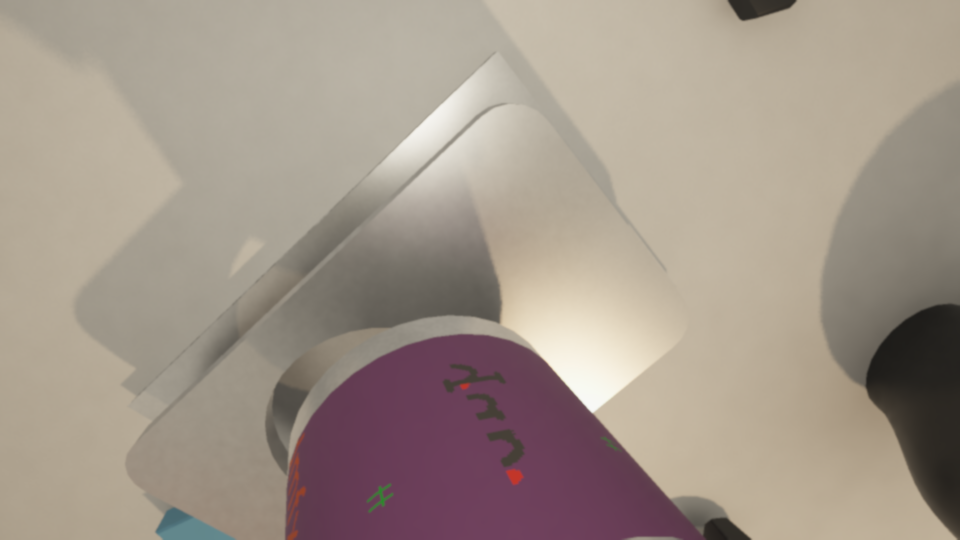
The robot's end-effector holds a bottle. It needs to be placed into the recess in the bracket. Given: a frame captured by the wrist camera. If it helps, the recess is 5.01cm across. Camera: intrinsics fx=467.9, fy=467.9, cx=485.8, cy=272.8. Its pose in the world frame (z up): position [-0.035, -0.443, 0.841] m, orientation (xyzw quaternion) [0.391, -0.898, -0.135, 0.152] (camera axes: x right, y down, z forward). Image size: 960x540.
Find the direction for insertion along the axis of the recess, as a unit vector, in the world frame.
[0.00, 0.00, -1.00]

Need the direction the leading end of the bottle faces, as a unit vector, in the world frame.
[0.12, 0.14, -0.98]

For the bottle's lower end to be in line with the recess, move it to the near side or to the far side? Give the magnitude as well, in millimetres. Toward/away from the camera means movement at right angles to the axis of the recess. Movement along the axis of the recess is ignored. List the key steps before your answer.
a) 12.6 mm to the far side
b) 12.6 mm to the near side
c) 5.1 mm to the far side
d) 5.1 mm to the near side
Leading end at (431, 430), recess at (383, 426)
Gap along the axis ≈ 18.0 mm
Pushed straight in, it lands at (426, 376)
Its miss has a component of 47.0 px to the near side
Scale that way ≈ 3.73 px/mm
Offset = 47.0 / 3.73 = 12.6 mm
Answer: a

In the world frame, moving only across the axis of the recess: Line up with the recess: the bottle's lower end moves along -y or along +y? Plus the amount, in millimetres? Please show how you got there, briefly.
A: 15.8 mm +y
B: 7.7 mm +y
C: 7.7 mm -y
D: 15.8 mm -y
Move right ≈ -9.7 mm, along [-0.70, -0.72, 0.00]
Move to the far side ≈ 12.6 mm, along [-0.72, 0.70, 0.00]
y: -9.7 × -0.72 + 12.6 × 0.7 = 15.8 mm
Answer: A

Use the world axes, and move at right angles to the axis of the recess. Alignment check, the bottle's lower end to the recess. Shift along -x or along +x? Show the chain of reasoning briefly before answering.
Move right ≈ -9.7 mm, along [-0.70, -0.72, 0.00]
Move to the far side ≈ 12.6 mm, along [-0.72, 0.70, 0.00]
x: -9.7 × -0.7 + 12.6 × -0.72 = -2.3 mm
Answer: -x

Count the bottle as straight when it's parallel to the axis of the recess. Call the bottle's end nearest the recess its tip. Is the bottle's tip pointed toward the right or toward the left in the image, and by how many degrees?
Toward the left, 10°

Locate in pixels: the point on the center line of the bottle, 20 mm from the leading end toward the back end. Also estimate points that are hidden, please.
(464, 517)

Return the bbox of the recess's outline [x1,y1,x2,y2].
[265, 328, 491, 509]

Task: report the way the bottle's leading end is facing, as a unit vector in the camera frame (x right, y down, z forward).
[-0.34, -0.35, 0.87]

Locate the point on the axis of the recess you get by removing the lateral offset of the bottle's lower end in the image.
(380, 488)

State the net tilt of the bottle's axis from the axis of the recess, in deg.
10 degrees
